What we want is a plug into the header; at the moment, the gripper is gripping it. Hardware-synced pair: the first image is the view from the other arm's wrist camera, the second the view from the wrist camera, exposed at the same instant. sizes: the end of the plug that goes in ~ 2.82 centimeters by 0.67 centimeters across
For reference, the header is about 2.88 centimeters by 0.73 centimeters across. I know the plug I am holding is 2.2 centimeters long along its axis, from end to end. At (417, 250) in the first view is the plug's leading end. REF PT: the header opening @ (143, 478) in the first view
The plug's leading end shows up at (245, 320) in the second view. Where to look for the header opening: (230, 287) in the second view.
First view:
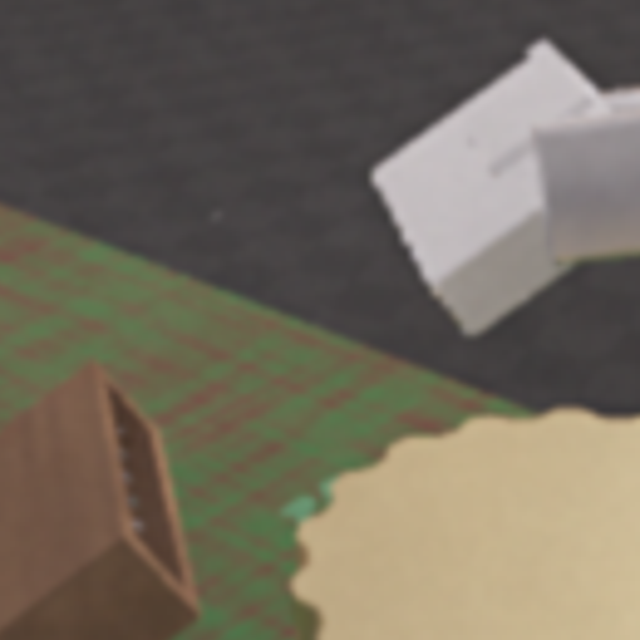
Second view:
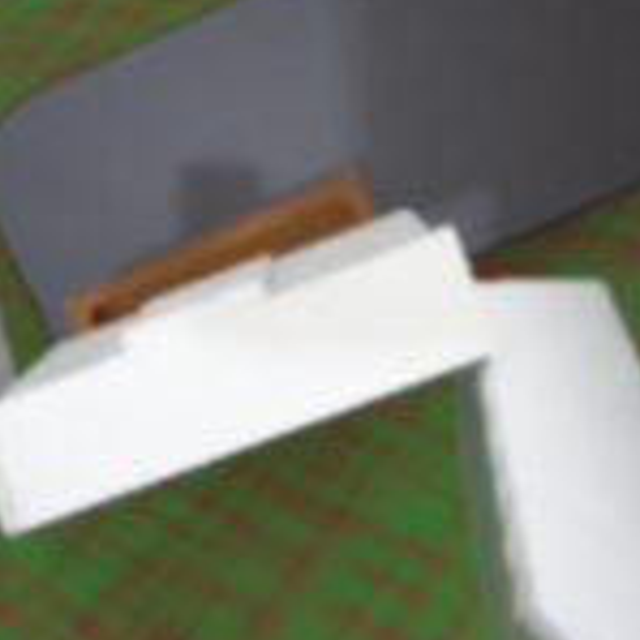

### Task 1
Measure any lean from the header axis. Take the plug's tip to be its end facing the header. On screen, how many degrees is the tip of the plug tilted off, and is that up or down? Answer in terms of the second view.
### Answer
2°, up
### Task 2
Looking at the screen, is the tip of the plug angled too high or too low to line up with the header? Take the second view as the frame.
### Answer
Too high
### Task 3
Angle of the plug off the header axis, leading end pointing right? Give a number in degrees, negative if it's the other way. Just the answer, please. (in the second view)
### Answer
0
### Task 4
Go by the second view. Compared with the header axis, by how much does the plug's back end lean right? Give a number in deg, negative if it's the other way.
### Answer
0
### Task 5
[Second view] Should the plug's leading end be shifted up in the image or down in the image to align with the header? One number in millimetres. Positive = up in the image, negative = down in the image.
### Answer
-1
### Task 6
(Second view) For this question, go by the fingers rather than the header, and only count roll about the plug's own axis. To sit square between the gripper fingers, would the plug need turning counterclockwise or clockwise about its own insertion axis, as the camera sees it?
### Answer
Clockwise
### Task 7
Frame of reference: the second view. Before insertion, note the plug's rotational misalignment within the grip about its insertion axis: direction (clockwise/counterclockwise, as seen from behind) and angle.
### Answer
Counterclockwise, 20°
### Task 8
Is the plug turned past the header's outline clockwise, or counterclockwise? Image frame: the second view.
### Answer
clockwise
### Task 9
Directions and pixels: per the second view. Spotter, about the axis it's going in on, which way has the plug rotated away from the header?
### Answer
Clockwise
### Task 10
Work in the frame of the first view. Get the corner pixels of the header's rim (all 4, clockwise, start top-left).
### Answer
(105, 379), (150, 428), (186, 592), (134, 537)
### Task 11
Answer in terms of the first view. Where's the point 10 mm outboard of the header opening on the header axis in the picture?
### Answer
(228, 414)
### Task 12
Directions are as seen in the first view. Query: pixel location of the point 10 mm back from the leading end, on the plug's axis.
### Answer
(504, 188)
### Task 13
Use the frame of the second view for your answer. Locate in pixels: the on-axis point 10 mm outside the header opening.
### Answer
(222, 299)
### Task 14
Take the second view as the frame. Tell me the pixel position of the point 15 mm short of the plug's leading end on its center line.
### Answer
(231, 362)
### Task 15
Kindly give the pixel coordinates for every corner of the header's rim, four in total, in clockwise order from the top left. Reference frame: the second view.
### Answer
(86, 310), (346, 195), (375, 263), (117, 375)
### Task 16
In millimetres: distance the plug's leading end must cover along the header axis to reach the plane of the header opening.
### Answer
33 mm
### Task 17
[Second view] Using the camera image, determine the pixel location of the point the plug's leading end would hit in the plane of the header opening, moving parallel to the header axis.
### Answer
(265, 274)
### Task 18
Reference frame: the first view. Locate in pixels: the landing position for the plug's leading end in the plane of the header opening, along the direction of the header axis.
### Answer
(140, 459)
